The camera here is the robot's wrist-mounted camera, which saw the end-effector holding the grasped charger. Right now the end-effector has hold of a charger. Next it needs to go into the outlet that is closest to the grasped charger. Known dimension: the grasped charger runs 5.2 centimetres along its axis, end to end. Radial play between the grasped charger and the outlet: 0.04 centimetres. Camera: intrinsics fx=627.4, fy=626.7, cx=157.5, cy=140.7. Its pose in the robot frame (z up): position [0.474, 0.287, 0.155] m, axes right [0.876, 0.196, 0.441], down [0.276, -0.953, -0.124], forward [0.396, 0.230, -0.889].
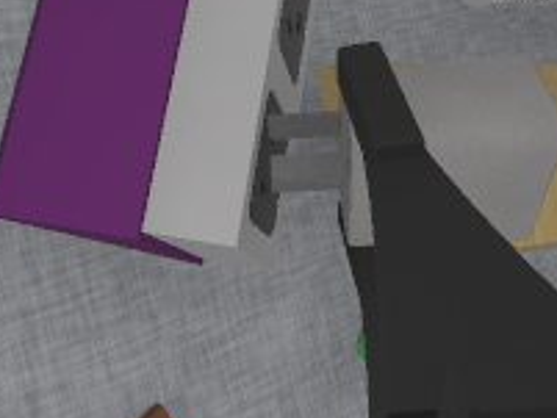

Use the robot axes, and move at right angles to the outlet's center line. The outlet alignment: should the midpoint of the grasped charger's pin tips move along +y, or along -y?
+y
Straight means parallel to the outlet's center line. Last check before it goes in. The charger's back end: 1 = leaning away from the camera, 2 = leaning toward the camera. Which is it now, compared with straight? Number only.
1
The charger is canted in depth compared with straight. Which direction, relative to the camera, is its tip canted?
Toward the camera
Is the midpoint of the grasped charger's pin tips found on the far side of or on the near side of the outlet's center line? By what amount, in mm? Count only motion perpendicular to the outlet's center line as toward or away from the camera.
Hard to tell from this view: probably between 21 mm to the near side and 7 mm to the near side. I'd look again from closer, or from another side.
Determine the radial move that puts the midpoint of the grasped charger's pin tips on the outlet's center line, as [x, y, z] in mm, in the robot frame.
[7.6, 1.7, -7.2]
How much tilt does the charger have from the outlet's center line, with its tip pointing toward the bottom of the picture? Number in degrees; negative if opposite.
10
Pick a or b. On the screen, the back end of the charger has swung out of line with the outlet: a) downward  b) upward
b
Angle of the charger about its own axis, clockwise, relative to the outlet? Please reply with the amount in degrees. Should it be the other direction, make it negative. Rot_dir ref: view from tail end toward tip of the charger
30
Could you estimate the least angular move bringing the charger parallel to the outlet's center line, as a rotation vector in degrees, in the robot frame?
[9, -8, -8]
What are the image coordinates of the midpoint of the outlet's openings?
(271,167)
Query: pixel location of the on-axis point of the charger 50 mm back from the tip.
(516,151)
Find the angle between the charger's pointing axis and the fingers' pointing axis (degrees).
84°
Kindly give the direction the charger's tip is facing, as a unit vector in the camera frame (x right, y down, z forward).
[-0.98, 0.06, 0.19]
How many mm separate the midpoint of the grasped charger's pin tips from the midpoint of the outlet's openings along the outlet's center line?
2 mm
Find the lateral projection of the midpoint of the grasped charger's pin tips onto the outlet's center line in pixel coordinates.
(279,168)
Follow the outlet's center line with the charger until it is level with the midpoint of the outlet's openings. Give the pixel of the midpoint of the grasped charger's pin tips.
(262,163)
